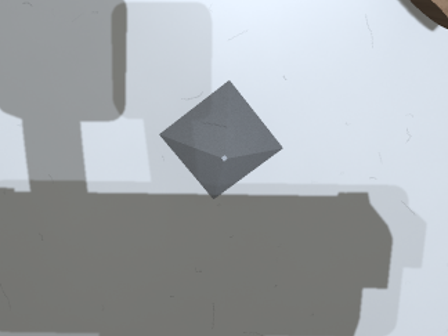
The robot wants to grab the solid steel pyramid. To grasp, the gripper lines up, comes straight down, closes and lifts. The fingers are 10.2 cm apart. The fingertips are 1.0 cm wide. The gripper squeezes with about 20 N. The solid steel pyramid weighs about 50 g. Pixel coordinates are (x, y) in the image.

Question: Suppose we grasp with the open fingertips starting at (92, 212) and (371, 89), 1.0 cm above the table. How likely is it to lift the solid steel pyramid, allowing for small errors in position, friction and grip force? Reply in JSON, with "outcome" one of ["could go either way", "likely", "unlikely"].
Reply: {"outcome": "unlikely"}
